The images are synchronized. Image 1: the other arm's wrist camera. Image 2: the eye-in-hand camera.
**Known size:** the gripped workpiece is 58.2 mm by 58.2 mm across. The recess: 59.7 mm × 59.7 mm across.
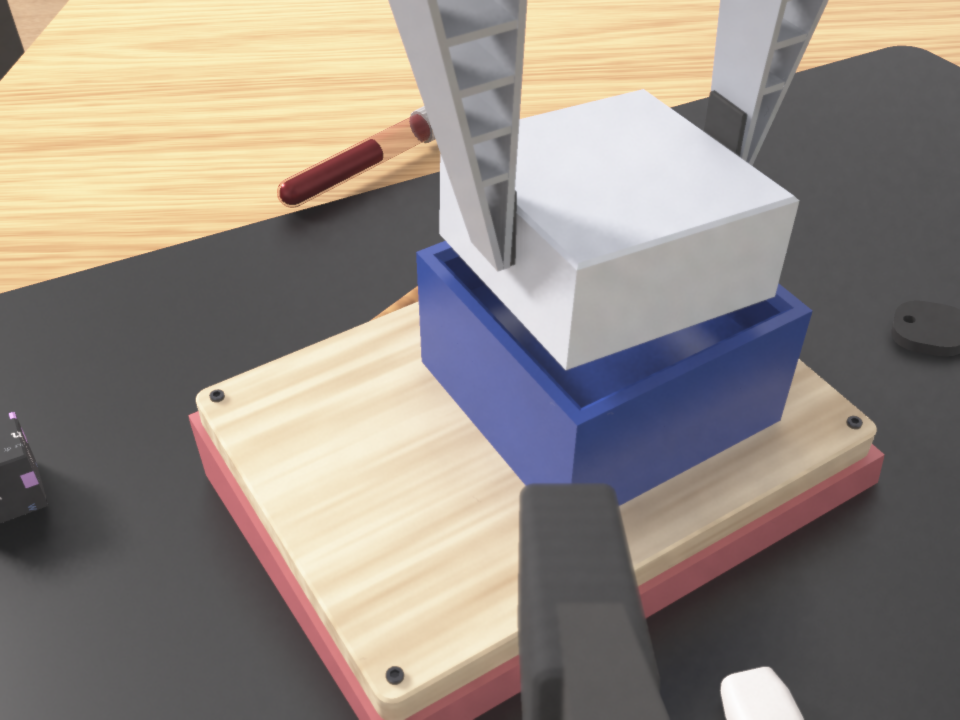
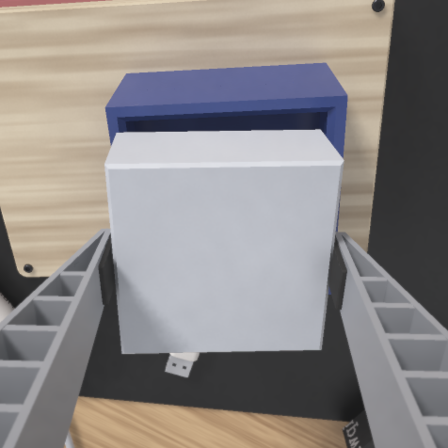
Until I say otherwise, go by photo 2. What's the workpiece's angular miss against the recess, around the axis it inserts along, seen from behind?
3 degrees clockwise
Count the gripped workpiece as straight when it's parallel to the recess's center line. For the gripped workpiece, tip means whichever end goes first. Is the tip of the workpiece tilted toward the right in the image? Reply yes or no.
no
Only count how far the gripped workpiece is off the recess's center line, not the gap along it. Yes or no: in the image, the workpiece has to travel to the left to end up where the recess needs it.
No
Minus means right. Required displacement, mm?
-3.4 mm
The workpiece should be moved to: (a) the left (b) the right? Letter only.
b
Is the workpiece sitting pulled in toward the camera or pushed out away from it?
Pushed out away from the camera, 1.0 mm.
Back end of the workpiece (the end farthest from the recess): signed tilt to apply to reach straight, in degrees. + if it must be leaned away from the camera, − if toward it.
3°
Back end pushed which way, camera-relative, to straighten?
Away from the camera.
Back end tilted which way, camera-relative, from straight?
Toward the camera.
